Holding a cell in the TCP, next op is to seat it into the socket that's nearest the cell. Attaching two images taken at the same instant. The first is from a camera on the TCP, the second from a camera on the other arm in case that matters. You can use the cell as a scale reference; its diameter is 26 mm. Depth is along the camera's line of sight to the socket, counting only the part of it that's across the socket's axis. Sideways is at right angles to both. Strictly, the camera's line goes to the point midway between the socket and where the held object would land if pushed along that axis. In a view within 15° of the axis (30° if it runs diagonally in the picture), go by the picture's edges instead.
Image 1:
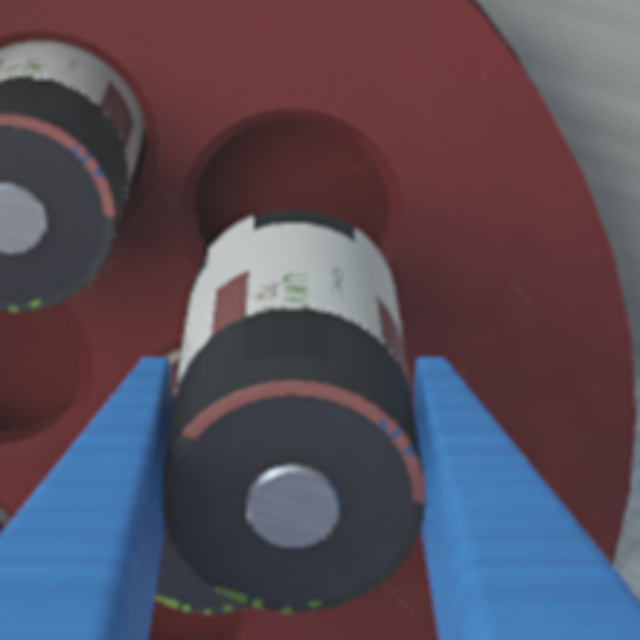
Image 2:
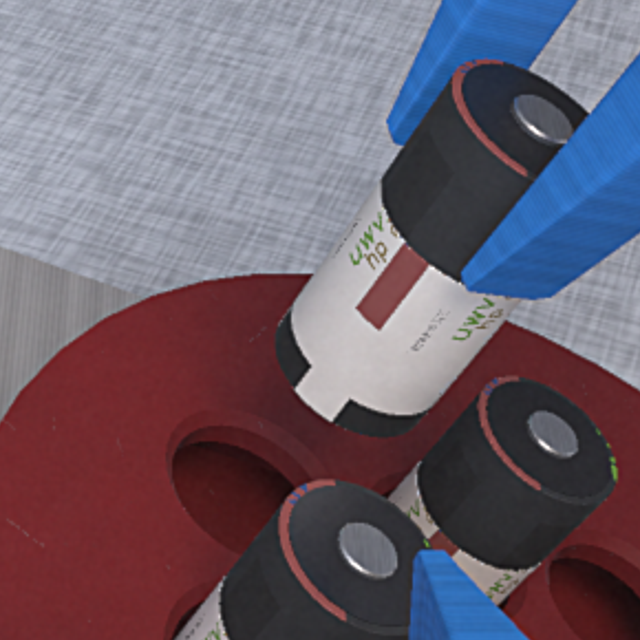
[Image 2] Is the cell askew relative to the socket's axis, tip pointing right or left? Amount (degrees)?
0°
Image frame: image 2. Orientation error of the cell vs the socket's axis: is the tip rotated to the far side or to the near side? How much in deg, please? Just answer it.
far side, 1°
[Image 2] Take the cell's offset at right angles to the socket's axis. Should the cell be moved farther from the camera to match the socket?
No
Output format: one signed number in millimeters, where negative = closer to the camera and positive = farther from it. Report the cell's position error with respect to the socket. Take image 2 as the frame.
1
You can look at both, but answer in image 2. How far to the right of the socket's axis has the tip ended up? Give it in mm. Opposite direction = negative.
+1
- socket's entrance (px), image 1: x=291, y=217
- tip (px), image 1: x=293, y=304
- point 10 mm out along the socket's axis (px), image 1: x=291, y=242
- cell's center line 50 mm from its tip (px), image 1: x=293, y=503
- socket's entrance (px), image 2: x=255, y=485
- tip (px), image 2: x=349, y=372
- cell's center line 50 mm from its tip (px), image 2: x=539, y=124
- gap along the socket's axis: 29 mm
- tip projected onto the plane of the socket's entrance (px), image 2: x=262, y=485
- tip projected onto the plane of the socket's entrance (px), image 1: x=291, y=226
